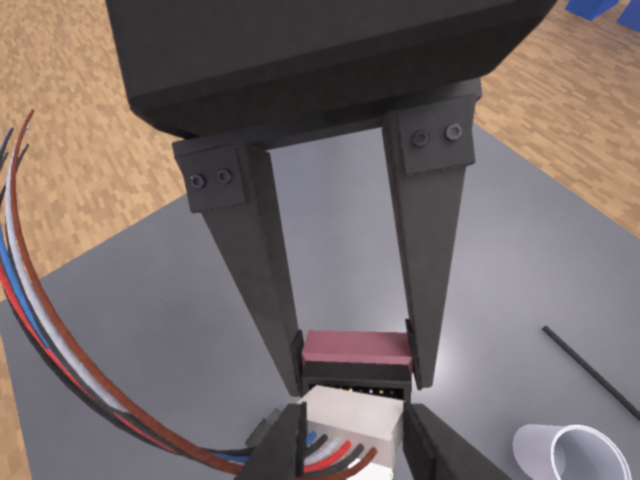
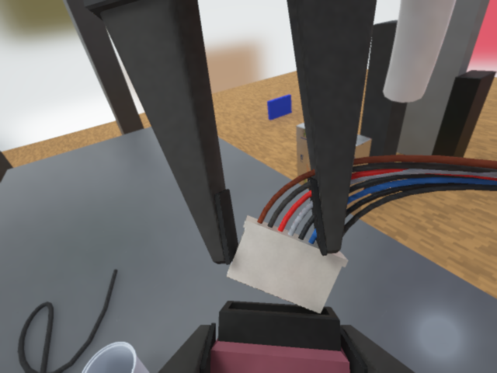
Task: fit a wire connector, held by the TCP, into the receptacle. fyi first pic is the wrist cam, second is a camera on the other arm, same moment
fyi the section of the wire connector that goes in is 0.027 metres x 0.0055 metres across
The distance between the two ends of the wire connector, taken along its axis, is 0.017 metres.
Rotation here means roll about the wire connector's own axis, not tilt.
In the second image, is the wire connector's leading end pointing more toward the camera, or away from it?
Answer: Away
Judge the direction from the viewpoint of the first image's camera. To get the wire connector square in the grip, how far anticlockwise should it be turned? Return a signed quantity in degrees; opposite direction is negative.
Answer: -7
